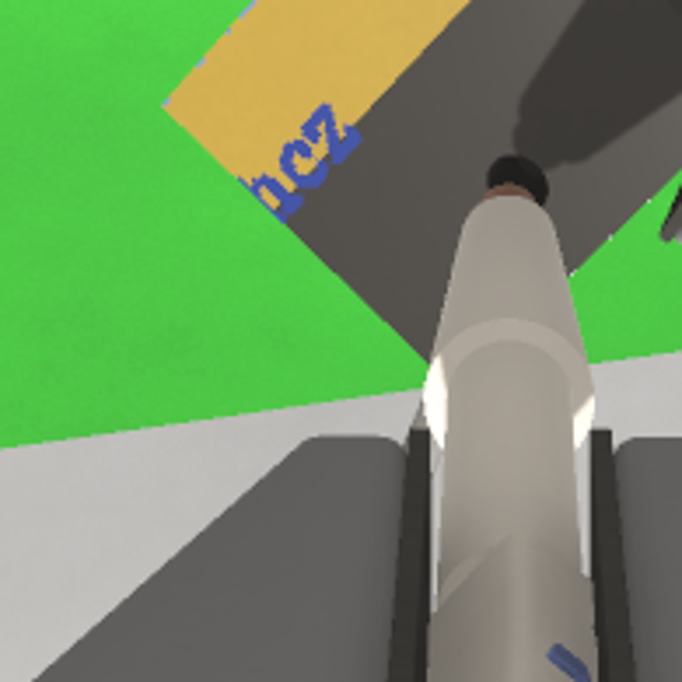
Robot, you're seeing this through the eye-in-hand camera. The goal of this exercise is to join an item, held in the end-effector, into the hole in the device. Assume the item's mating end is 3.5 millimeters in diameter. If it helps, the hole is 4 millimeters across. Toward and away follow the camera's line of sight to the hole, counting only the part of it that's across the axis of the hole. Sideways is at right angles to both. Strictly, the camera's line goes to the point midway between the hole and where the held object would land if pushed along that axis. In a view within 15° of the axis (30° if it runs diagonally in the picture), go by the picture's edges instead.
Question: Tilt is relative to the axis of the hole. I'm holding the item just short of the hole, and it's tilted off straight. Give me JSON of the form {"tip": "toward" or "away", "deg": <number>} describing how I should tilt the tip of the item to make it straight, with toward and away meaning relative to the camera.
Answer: {"tip": "toward", "deg": 18}
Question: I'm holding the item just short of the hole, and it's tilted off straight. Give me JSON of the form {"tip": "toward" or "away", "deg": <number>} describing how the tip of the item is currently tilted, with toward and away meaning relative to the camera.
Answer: {"tip": "away", "deg": 18}
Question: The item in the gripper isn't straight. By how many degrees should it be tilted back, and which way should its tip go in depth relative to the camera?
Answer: 18°, tip toward the camera
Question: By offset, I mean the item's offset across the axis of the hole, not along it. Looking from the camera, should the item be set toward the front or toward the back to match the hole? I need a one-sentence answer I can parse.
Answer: It should be set toward the back.
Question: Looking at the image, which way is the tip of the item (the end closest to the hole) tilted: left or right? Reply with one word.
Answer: left
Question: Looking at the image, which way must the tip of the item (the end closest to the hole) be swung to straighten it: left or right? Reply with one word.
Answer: right
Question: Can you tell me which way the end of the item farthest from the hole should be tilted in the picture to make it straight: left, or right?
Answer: Left
